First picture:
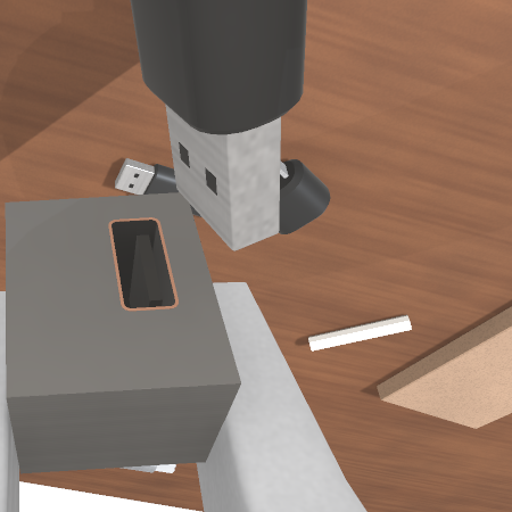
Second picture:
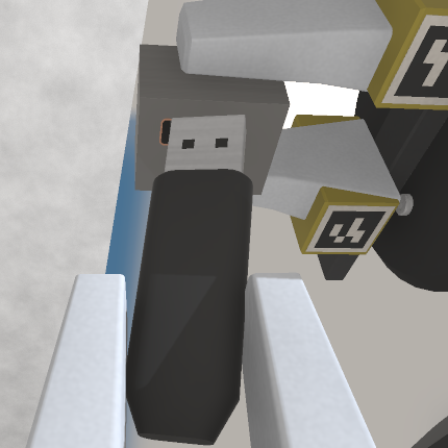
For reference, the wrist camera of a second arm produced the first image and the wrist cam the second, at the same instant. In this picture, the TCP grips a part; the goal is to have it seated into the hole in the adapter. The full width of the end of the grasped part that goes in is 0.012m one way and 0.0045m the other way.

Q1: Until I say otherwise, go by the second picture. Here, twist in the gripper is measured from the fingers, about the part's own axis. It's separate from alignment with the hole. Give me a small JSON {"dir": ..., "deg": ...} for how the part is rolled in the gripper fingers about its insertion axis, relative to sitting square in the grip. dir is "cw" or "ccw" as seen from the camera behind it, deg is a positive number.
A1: {"dir": "ccw", "deg": 12}
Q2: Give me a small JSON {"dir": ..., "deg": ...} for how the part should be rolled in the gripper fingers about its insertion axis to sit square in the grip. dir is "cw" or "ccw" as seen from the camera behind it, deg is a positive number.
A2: {"dir": "cw", "deg": 12}
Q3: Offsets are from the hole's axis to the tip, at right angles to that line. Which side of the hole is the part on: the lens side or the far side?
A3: the lens side
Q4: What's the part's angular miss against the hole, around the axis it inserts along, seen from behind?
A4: 14 degrees counterclockwise
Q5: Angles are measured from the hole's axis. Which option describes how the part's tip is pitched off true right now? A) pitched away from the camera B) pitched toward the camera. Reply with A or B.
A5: B
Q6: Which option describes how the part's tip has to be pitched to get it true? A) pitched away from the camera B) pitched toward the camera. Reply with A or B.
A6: A
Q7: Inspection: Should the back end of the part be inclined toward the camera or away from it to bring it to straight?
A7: The back end should be inclined 11° toward the camera.
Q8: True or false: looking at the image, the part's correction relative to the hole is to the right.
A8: False
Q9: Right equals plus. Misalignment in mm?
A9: 2.4 mm
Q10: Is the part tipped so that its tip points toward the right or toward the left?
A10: Its tip points toward the right.
